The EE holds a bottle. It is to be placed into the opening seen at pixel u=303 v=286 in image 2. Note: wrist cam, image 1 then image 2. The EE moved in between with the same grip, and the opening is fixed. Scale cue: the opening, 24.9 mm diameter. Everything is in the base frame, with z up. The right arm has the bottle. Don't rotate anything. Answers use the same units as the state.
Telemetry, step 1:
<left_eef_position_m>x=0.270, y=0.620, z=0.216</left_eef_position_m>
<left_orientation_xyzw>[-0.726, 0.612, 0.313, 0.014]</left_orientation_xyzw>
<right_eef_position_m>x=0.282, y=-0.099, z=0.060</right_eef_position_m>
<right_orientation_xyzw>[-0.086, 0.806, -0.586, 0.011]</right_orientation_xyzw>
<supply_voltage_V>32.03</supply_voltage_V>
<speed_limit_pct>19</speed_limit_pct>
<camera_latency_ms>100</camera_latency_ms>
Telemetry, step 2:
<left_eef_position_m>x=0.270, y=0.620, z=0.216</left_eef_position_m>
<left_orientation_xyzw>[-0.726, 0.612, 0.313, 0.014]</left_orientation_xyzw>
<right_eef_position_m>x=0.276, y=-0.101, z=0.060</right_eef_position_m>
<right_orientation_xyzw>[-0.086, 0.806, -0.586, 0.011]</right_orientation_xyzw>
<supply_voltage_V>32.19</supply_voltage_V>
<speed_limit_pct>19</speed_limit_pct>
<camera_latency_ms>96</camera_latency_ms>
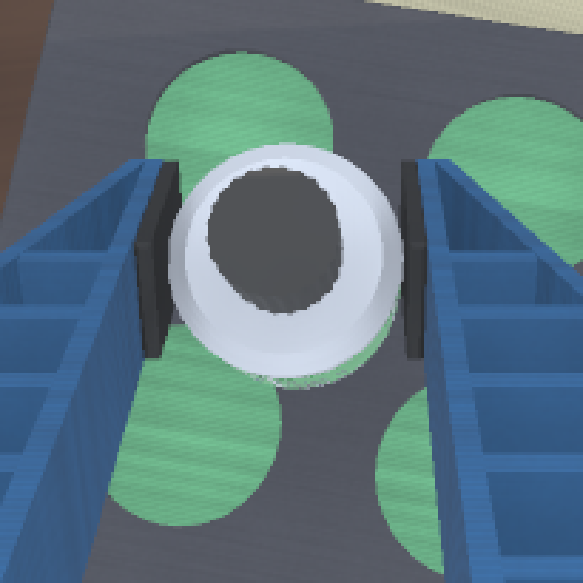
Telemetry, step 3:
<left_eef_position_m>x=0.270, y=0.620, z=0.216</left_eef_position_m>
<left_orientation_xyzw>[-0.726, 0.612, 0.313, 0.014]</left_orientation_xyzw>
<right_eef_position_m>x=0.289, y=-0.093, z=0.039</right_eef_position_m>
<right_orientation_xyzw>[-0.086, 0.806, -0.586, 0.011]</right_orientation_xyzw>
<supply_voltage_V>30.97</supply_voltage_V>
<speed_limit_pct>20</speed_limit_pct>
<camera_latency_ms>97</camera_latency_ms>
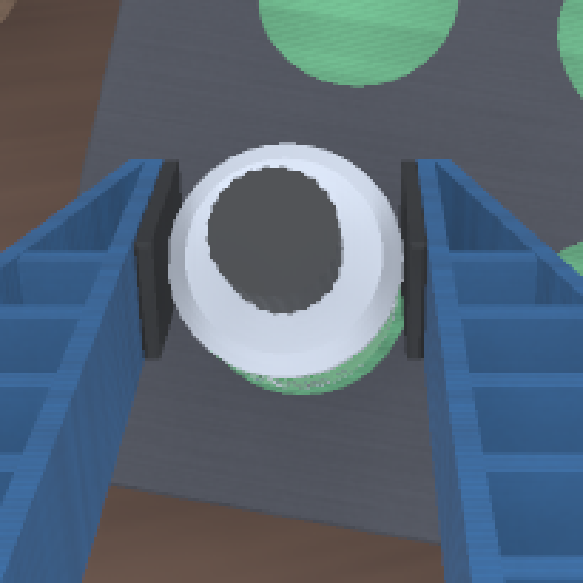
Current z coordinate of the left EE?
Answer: 0.216 m

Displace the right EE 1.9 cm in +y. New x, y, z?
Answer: x=0.289, y=-0.074, z=0.039

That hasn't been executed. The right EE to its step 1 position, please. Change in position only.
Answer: x=-0.007, y=-0.006, z=0.021
